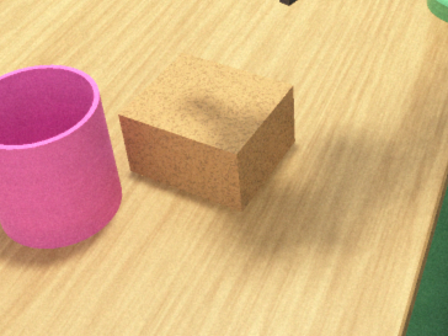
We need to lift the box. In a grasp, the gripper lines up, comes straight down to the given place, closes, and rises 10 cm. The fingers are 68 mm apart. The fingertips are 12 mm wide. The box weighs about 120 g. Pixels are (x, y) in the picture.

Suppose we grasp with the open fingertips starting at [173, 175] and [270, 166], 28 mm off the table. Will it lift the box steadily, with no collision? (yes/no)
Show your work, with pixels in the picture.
Way in: clear.
The fingers overlap it by 28 mm from their tips.
They meet a corner or a slope.
That's too steep for friction to hold.
Answer: no
